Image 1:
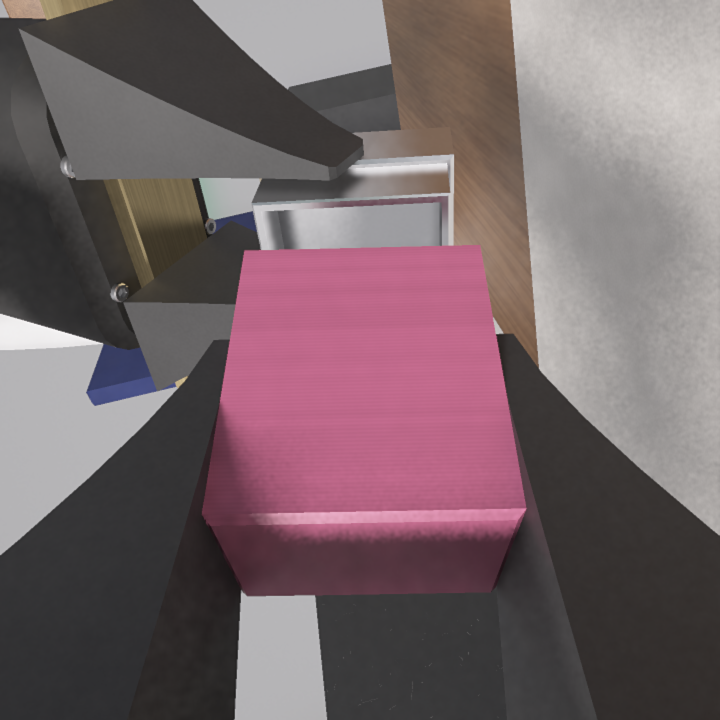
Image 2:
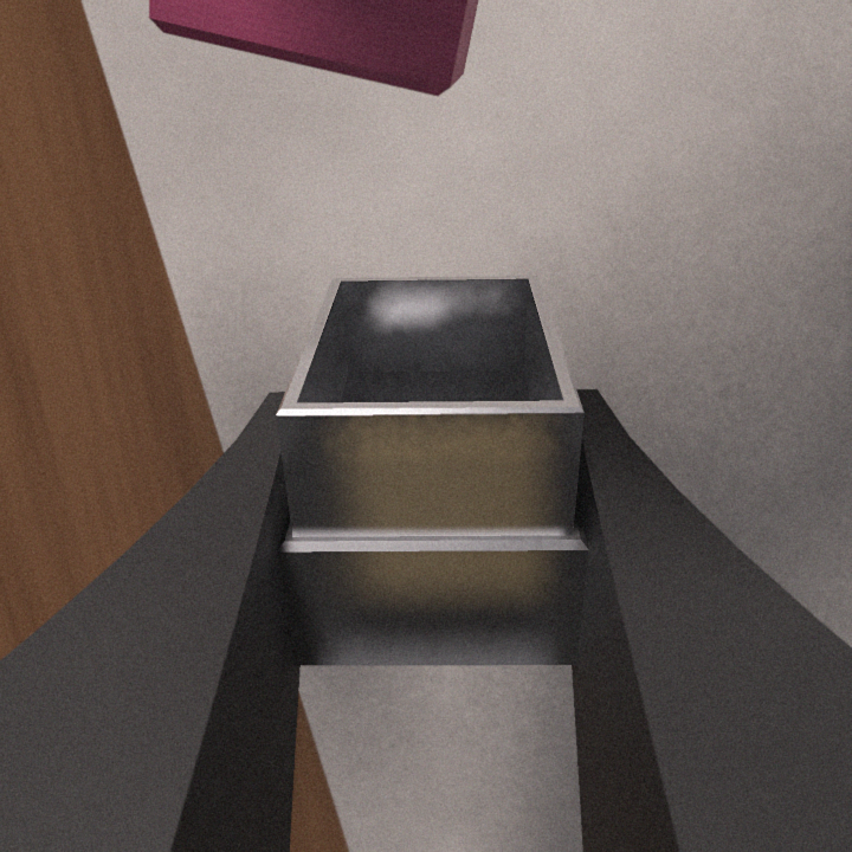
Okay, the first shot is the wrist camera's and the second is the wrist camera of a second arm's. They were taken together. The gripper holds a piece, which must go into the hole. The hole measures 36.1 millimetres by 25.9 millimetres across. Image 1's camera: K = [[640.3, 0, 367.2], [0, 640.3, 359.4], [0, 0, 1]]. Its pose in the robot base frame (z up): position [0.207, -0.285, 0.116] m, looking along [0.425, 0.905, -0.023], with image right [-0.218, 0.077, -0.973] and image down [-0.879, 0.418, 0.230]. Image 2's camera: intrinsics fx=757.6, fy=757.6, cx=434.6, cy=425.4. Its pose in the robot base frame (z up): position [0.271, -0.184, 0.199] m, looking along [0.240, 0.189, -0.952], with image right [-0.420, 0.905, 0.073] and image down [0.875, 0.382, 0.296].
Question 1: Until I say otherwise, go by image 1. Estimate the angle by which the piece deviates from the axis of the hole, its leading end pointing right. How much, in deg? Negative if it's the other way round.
-5
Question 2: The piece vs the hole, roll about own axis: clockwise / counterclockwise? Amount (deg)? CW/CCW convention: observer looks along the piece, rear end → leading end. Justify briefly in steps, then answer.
Across its leading end, its midline runs from (263, 303) to (465, 299)
Matched to the hole, that would run from (264, 307) to (465, 294)
So it's rolled about 3° clockwise
=> 3° clockwise
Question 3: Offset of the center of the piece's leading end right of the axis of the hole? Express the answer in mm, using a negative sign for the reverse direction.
2.3
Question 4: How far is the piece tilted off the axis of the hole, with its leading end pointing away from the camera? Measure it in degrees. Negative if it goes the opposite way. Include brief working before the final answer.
Leading end at (364, 301)
30 mm back along its center line: (365, 459)
If it were straight, that would be at (351, 430)
The difference has a component of 32.1 px farther from the camera
At about 5.14 px/mm, that's 32.1 / 5.14 = 6.2 mm
Its rear end leans asin(6.2 / 30) = 12° that way, so its leading end points closer to the camera
=> -12
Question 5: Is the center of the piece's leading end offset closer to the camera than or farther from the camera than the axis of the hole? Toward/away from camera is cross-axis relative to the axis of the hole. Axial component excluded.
closer
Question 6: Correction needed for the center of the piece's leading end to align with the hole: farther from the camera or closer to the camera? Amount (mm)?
10.0 mm farther
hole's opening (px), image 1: (356, 263)
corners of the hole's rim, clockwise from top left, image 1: (260, 211), (441, 202), (442, 311), (281, 316)
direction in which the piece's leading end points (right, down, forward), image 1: [-0.01, -0.78, 0.62]
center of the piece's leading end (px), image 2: (337, 61)
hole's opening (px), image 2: (432, 330)
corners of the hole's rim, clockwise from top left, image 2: (340, 281), (528, 278), (563, 400), (296, 403)
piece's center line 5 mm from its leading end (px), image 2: (344, 7)
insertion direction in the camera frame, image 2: [0.02, 0.87, 0.49]
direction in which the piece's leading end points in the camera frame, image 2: [-0.20, 0.87, 0.45]
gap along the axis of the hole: 28.4 mm
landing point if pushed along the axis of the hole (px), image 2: (356, 318)
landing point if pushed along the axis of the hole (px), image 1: (372, 222)
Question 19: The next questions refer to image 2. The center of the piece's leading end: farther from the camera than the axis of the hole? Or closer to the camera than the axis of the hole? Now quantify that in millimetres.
4.8 mm farther
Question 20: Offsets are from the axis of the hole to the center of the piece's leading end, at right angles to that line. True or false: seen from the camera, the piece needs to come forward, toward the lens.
True
